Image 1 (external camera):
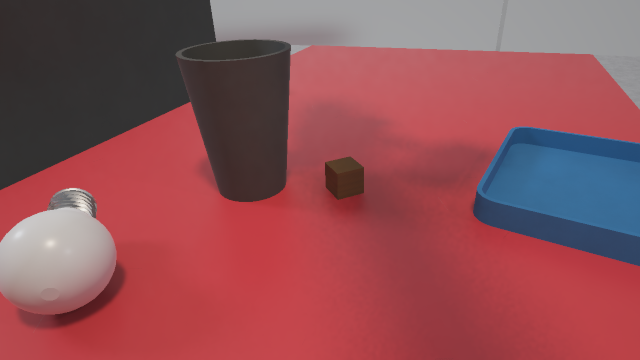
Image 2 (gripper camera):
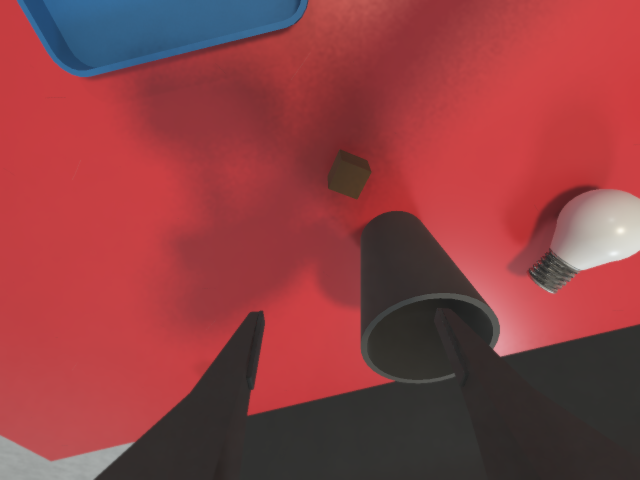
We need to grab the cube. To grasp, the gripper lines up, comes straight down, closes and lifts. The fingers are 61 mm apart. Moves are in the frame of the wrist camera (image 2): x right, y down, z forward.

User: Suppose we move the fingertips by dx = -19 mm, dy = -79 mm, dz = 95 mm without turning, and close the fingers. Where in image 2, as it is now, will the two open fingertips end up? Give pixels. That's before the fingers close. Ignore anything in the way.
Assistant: (259, 160) and (353, 159)

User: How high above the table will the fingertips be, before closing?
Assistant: 14 mm

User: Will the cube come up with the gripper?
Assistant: No.

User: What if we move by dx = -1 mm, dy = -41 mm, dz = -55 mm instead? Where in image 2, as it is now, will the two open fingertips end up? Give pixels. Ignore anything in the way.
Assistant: (209, 165) and (533, 159)
